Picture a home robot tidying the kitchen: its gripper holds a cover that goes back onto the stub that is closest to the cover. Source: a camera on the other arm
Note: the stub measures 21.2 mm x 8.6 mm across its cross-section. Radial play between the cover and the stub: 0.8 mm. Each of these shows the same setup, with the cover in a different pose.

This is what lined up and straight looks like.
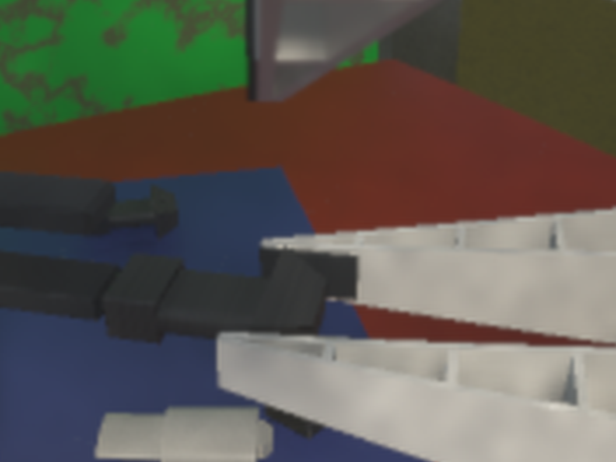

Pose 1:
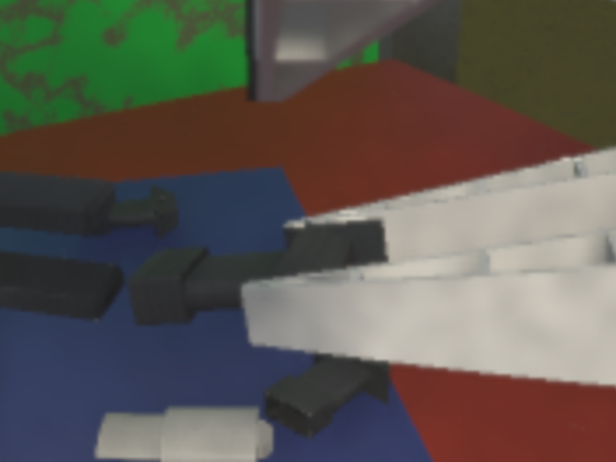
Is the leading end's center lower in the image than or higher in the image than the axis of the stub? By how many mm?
3 mm higher
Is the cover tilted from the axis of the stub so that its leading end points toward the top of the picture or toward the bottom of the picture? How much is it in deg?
9 deg down
